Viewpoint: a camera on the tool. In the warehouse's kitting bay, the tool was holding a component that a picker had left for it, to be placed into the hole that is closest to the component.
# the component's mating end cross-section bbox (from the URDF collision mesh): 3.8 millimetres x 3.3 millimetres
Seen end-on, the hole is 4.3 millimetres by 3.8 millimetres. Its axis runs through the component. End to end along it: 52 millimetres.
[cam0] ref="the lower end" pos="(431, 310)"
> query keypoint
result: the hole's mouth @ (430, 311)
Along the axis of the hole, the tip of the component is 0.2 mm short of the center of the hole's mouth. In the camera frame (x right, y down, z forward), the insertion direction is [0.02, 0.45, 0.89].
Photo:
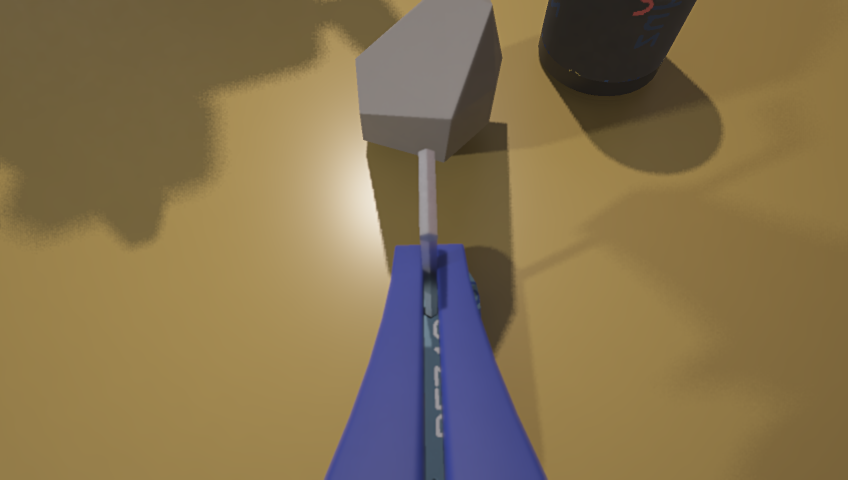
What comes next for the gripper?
It's lined up and straight, so push it straight in.
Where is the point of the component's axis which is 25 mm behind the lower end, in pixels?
(430, 278)
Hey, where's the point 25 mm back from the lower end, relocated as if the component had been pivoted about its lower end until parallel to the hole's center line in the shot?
(430, 278)
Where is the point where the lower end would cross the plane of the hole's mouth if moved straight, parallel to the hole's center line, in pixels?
(431, 311)
